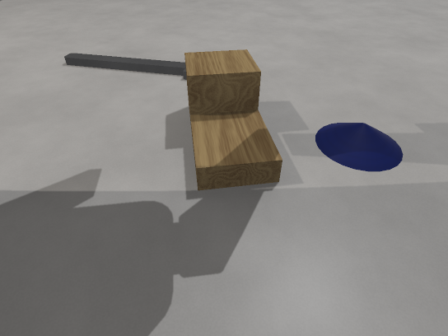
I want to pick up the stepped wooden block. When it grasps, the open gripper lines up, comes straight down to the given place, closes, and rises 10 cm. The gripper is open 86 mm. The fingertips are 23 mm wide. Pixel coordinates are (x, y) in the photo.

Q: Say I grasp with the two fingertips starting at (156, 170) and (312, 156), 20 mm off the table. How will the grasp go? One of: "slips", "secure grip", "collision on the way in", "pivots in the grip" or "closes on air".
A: closes on air
